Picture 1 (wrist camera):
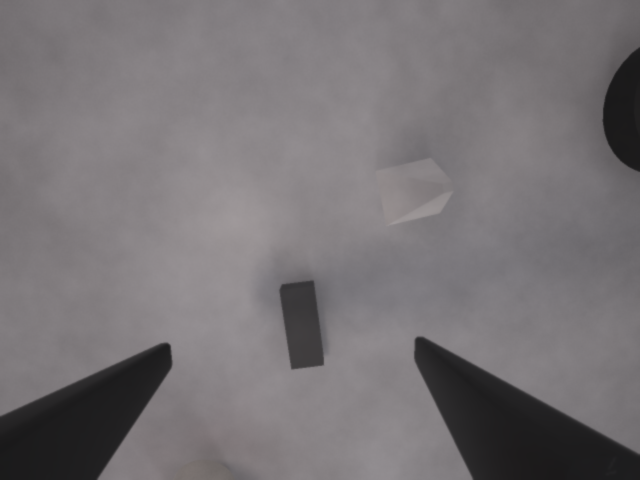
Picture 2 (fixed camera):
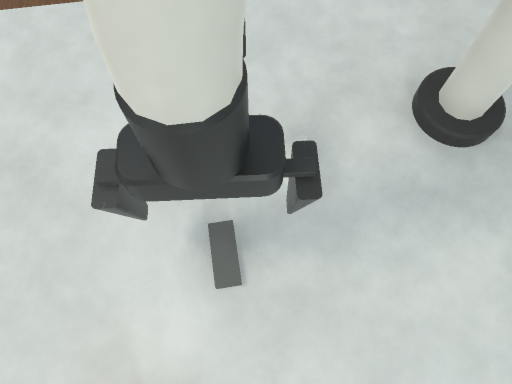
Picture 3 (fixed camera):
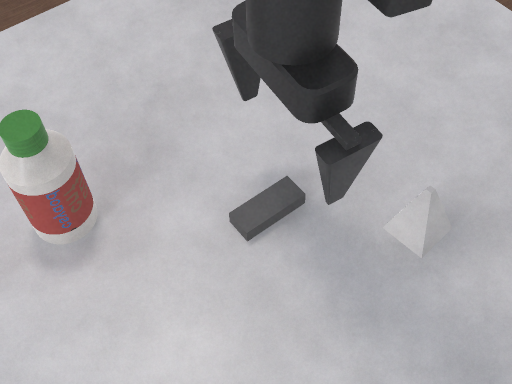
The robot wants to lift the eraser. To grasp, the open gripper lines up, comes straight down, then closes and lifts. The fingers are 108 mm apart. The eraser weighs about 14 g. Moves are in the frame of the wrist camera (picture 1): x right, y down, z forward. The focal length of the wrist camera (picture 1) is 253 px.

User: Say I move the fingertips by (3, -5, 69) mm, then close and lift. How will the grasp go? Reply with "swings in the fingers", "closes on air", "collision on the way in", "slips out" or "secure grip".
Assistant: secure grip

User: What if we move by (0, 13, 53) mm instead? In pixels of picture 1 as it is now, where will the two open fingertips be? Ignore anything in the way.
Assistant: (219, 338) and (384, 334)

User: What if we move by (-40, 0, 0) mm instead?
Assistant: (80, 354) and (324, 348)

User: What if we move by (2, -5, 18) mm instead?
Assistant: (195, 328) and (405, 323)

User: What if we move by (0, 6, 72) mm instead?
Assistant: (229, 318) and (377, 315)
